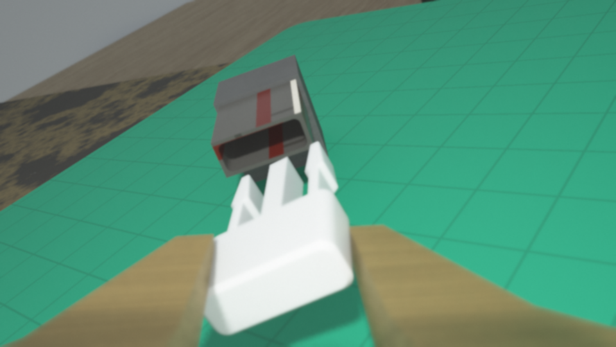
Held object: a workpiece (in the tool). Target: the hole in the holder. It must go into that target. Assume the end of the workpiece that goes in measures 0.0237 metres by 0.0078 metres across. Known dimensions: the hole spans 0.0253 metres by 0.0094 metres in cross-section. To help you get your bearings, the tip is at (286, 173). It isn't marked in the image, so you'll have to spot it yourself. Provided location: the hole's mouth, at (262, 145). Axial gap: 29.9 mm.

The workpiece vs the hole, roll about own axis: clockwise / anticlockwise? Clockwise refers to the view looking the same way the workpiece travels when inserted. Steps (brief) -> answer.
Across its tip, its midline runs from (249, 191) to (326, 154)
Matched to the hole, that would run from (245, 185) to (328, 160)
So it's rolled about 9° anticlockwise
Answer: Anticlockwise
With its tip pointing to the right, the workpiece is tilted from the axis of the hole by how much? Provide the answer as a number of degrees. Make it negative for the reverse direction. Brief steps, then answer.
Tip at (286, 173)
30 mm back along its center line: (278, 243)
If it were straight, that would be at (292, 240)
The difference has a component of 13.8 px to the left
At about 5.14 px/mm, that's 13.8 / 5.14 = 2.7 mm
Its back end leans asin(2.7 / 30) = 5° that way, so its tip points to the right
Answer: 5
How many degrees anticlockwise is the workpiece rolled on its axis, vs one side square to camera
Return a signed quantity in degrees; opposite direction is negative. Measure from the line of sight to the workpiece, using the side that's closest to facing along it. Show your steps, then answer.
Across its tip, its midline runs from (249, 191) to (326, 154)
Square to the camera, that would run from (242, 167) to (330, 178)
So it's rolled about 36° anticlockwise
Answer: 36
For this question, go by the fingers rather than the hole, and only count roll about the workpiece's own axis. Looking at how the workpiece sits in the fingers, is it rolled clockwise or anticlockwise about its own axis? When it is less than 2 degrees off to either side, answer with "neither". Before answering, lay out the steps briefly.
Across its tip, its midline runs from (249, 191) to (326, 154)
Square in the fingers, that would run from (242, 173) to (331, 172)
So it's rolled about 27° anticlockwise
Answer: Anticlockwise
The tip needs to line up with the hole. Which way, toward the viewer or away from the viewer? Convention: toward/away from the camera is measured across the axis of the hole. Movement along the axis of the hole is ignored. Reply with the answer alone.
Away
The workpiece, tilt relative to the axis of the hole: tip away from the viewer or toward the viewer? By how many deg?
Toward, 1 degree
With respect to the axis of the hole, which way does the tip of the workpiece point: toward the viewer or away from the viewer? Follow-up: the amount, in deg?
Toward, 1 degree
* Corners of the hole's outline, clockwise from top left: (216, 145), (298, 117), (309, 145), (228, 173)
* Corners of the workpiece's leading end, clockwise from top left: (240, 178), (318, 141), (333, 167), (257, 203)
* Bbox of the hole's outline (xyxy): [216, 117, 309, 173]
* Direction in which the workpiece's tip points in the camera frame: [0.02, -0.46, 0.89]
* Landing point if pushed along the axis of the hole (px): (283, 127)
